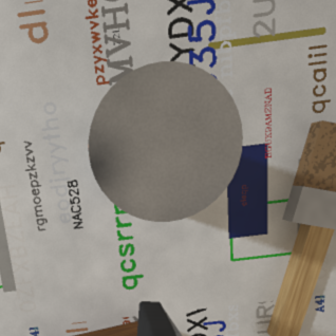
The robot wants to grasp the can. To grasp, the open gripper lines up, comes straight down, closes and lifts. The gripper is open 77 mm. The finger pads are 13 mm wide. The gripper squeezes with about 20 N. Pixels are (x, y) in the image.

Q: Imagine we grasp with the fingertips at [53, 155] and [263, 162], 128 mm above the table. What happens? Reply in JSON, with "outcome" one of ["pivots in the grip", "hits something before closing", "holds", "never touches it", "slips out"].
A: {"outcome": "holds"}
